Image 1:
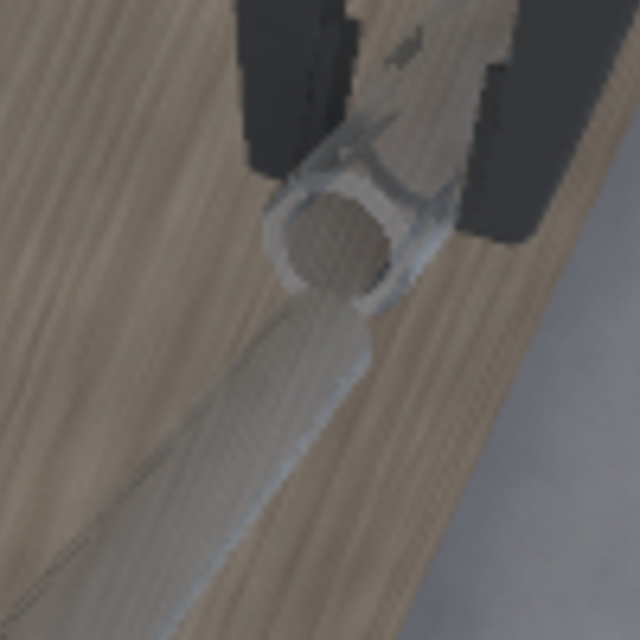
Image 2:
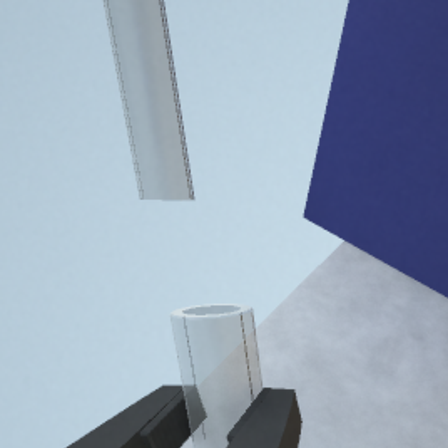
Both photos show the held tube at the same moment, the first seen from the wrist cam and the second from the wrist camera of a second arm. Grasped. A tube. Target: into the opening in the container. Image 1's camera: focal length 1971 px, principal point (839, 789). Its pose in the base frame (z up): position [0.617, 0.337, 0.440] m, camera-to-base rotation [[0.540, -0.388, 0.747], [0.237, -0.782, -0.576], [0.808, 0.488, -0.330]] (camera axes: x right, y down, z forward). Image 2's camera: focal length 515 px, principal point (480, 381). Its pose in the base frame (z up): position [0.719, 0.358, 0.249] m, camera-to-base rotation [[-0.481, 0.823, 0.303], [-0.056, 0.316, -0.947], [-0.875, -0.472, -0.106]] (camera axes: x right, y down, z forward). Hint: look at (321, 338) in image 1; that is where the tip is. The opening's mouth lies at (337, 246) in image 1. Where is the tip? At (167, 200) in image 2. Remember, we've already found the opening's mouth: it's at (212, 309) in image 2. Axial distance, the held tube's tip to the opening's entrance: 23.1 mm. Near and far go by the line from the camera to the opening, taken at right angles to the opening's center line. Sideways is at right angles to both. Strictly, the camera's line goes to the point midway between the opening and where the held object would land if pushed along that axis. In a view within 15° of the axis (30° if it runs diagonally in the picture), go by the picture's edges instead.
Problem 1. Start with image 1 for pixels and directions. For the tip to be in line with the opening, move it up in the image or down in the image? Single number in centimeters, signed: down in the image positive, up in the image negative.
-0.07
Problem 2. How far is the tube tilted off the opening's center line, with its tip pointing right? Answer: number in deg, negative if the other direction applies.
0
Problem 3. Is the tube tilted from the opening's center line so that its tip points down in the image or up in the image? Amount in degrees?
0°
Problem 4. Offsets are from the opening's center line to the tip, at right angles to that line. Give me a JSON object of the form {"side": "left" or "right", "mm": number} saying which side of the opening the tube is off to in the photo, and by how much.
{"side": "right", "mm": 5.6}
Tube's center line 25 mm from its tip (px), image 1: (234, 447)
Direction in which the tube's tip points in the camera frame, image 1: [0.10, -0.57, 0.81]
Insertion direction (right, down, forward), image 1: [0.10, -0.57, 0.81]
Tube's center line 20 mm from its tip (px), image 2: (149, 92)
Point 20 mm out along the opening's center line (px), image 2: (197, 216)
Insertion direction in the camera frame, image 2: [-0.01, 0.95, 0.32]
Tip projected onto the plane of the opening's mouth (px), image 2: (186, 309)
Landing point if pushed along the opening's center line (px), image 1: (388, 255)
